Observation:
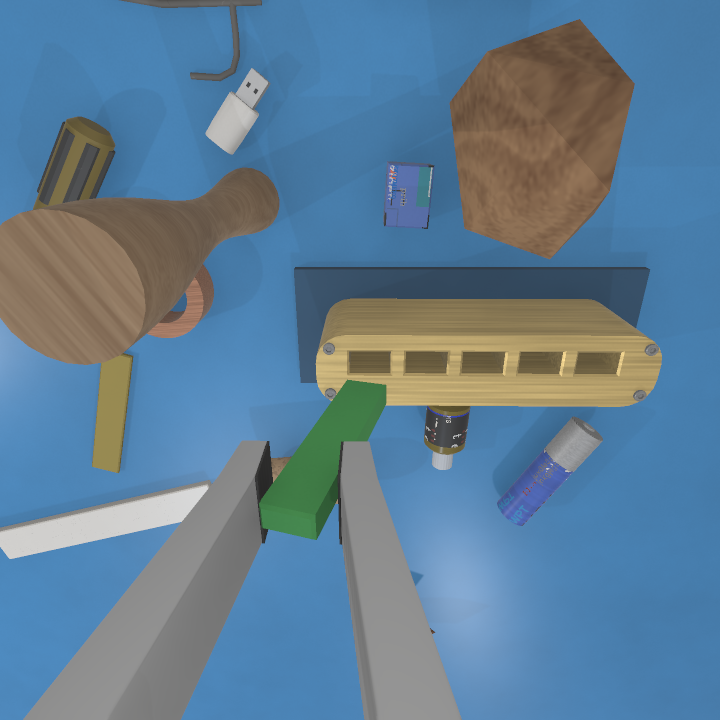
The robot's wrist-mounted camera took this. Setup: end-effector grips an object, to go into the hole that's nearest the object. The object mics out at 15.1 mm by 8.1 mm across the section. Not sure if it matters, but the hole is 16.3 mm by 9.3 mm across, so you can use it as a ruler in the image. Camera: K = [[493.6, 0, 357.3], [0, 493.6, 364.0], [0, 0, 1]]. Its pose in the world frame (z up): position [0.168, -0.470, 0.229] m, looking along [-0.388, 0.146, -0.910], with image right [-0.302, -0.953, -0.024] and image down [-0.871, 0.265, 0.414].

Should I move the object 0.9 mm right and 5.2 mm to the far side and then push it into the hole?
No. That move goes the wrong way. Swing the object's rear end 16° right, pivoting on its tip. Move the object 0.9 mm right and 5.2 mm to the near side. Then slide it straight in.
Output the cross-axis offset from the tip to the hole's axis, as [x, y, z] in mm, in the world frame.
[4.7, -2.4, 0.0]
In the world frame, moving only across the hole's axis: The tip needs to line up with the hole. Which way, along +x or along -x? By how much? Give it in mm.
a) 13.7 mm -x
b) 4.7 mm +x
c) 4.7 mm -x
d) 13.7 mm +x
b
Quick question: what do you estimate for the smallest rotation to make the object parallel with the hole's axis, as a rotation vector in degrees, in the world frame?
[15, -4, 0]
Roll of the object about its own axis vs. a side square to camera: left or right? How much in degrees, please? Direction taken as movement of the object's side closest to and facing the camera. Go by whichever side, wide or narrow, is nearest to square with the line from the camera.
27° left
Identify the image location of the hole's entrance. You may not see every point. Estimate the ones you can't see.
(369, 363)
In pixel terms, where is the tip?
(367, 390)
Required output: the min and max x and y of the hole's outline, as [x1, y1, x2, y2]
[349, 352, 390, 373]
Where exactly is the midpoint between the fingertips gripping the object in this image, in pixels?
(307, 473)
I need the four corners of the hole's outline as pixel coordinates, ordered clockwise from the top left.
(349, 352), (390, 352), (390, 373), (349, 373)
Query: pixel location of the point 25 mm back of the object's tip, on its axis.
(346, 425)
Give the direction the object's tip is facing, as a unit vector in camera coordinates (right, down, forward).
[0.29, -0.41, 0.86]
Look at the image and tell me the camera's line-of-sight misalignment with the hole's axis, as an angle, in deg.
24
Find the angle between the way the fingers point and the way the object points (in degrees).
16
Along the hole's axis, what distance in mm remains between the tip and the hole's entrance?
13.5 mm
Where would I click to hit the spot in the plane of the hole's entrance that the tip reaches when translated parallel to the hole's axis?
(367, 375)
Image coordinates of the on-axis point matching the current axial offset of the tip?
(369, 378)
